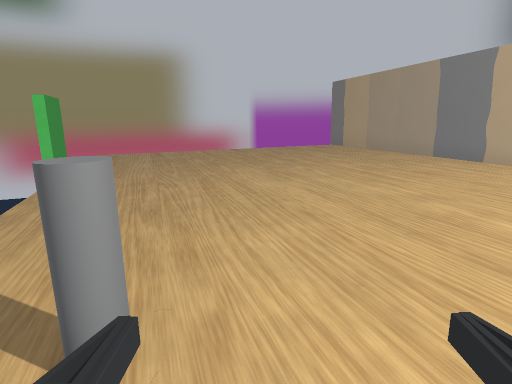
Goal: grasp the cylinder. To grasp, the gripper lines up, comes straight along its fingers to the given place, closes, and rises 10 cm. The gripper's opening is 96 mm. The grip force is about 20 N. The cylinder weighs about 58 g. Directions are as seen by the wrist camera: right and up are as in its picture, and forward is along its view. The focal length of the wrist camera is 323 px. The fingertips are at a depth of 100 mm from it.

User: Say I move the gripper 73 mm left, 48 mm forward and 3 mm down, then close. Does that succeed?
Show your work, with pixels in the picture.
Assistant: Open fingertips: (19, 292) and (227, 289)
Their height above the table: 36 mm
Way in: clear.
The fingers overlap it by 16 mm from their tips.
Width at the pads: 28 mm
Once gripped, the pads press on it head-on.
Weight: about 58 g
Center of mass: (88, 267)
The pads can hold that.
Answer: Yes.

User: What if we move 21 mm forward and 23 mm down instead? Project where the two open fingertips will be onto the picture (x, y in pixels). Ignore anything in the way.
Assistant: (159, 366) and (415, 364)

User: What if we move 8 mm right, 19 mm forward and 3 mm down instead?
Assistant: (180, 315) and (439, 312)
